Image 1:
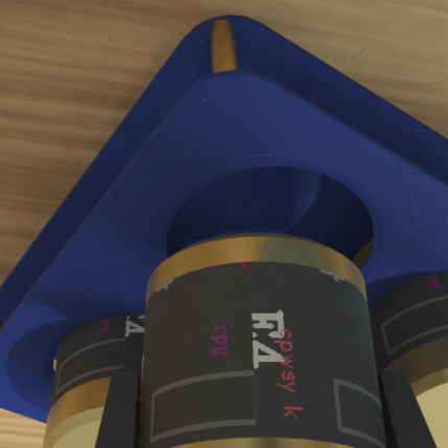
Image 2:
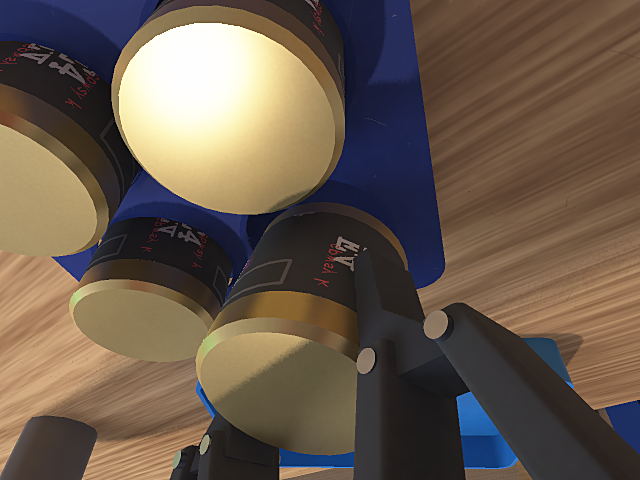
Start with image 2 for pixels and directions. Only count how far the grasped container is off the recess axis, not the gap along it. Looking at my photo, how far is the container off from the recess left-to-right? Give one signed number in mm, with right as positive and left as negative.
+4.9 mm
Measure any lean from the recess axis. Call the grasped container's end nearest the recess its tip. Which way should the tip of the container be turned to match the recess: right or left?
Left
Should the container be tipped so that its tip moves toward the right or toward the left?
Its tip should move toward the left.
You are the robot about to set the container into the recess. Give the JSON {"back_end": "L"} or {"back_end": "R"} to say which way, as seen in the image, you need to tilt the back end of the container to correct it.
{"back_end": "R"}
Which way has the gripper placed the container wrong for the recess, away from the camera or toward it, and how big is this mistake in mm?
Toward the camera, 2.0 mm.
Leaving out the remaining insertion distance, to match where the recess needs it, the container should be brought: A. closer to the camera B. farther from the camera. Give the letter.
B
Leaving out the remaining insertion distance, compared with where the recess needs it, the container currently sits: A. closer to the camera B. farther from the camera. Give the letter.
A
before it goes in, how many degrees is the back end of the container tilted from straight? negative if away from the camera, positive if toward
+10°
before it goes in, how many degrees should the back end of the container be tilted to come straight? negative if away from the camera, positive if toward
-10°
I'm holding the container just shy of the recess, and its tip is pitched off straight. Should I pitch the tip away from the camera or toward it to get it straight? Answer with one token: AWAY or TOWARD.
TOWARD
